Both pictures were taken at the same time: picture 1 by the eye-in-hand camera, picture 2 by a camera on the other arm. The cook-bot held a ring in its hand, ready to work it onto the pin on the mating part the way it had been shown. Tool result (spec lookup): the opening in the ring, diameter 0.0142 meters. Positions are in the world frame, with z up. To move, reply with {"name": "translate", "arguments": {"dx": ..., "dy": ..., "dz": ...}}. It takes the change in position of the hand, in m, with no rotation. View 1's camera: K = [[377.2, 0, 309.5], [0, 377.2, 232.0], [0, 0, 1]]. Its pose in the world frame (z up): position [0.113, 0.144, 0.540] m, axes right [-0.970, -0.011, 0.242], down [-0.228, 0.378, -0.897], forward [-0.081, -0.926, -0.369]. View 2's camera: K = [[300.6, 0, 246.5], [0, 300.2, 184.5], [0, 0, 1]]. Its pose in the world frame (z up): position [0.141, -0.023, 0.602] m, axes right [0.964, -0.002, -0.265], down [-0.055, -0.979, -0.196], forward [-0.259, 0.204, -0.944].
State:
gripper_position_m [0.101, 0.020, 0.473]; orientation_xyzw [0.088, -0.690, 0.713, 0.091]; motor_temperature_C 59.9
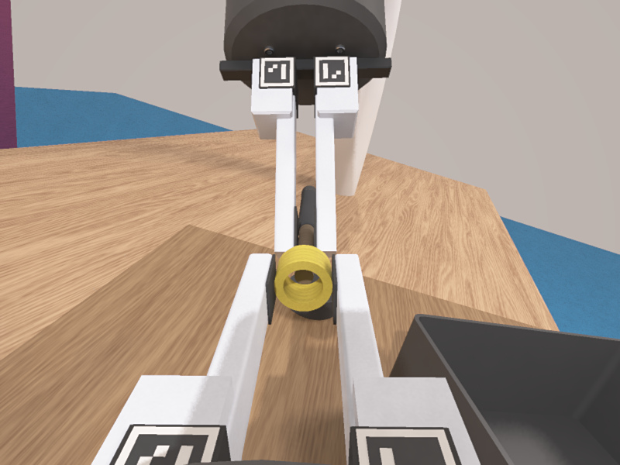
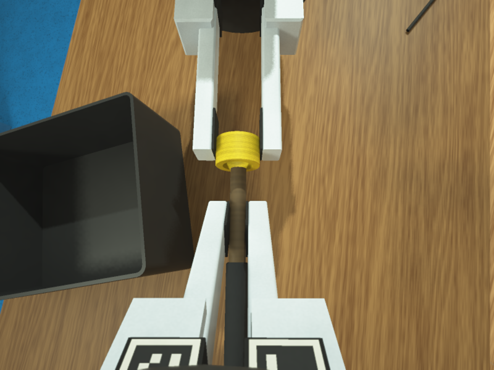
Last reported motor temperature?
59.9 C
